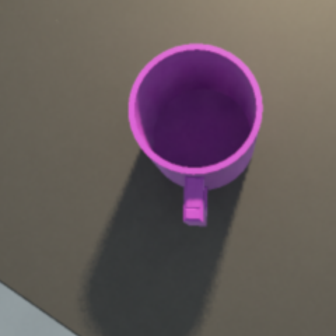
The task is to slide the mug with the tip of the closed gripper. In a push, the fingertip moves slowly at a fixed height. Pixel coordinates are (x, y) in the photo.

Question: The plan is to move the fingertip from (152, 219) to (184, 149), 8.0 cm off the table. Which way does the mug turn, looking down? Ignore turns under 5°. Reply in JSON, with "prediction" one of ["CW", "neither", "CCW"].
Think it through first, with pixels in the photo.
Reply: In the photo, it goes mostly up.
The center of mass is at (199, 134). Projected to the push's height, it's at (196, 122).
The push's line passes through the center of mass.
Pushing up, through the center of mass, slides it with almost no turn.
Answer: {"prediction": "neither"}
